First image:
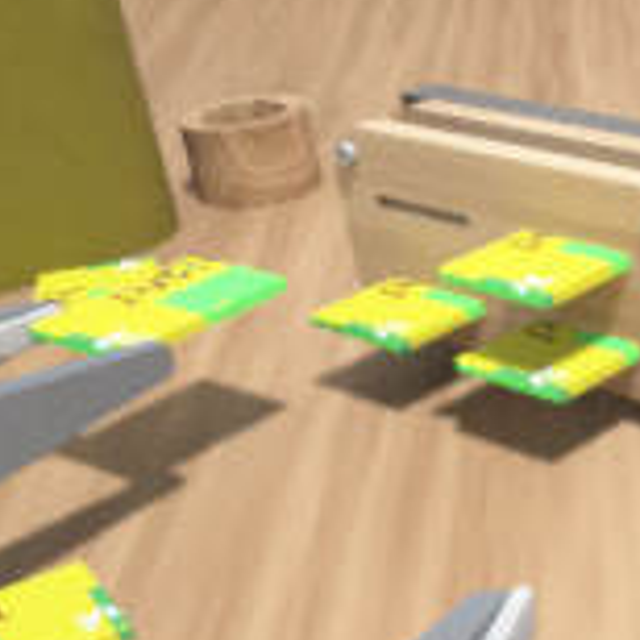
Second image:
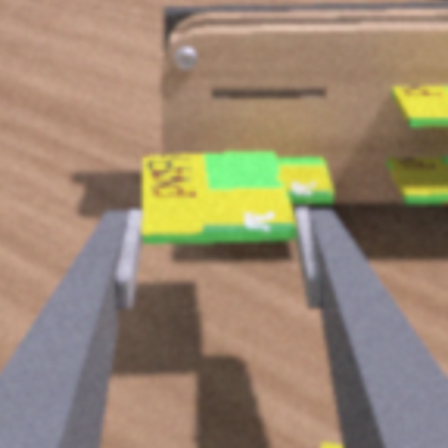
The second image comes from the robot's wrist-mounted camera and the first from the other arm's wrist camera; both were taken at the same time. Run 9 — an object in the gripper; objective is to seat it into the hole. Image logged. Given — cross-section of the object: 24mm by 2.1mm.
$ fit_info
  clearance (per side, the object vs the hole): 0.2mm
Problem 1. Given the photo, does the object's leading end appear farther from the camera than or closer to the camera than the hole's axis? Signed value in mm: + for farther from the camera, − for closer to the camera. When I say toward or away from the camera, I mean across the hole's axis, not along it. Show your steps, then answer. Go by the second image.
The second image: leading end at (208, 159), hole at (268, 93)
The first image: leading end at (239, 272), hole at (421, 211)
Let g be the gap along the axis, d the offset away from the second image's camera, and s the offset to the right in the second image
s ≈ -12.8 mm
In the second image it looks 10.0 mm out along the axis: 0.31 g + 0.95 d + 0.1 s = 10.0
In the first image it looks 32.0 mm out along the axis: 0.81 g + 0.19 d - 0.55 s = 32.0
Solving: g = 30.4 mm, d = 2.0 mm
Final answer: 2.0

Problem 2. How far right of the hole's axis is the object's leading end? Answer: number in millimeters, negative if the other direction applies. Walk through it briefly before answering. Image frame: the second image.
Leading end at (208, 159), hole at (268, 93)
Gap along the axis ≈ 30.2 mm
Pushed straight in, it lands at (209, 107)
Its miss has a component of 60.3 px left
Scale that way ≈ 4.71 px/mm
Offset = 60.3 / 4.71 = 12.8 mm
Final answer: -12.8

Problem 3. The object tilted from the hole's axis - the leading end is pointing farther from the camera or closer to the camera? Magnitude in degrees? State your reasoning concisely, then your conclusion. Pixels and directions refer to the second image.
If it were straight, the object would be seen about 21° from end-on
It's seen about 22° from end-on
Its back end leans 22 - 21 = 1° farther from the camera, so its leading end points closer to the camera
Final answer: 1° closer

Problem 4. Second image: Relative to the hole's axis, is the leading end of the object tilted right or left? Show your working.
Leading end at (208, 159)
30 mm back along its center line: (219, 230)
If it were straight, that would be at (207, 228)
The difference has a component of 11.2 px right
At about 6.41 px/mm, that's 11.2 / 6.41 = 1.7 mm
Its back end leans asin(1.7 / 30) = 3° that way, so its leading end points left
Final answer: Left
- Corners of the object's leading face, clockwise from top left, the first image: (192, 255), (285, 277), (288, 289), (195, 266)
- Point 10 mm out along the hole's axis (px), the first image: (377, 229)
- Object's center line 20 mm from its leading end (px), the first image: (140, 316)
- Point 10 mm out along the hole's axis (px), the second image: (271, 108)
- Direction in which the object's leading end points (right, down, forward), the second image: [-0.02, -0.37, 0.93]
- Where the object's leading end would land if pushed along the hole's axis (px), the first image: (378, 216)
